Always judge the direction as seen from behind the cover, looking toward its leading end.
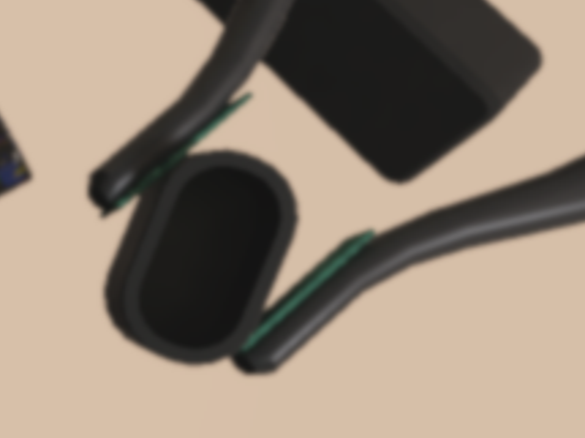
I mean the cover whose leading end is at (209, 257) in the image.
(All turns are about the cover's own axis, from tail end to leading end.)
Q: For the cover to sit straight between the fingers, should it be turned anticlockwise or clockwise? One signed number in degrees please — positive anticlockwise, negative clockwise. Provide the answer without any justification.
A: 29
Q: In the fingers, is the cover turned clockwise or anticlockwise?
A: Clockwise
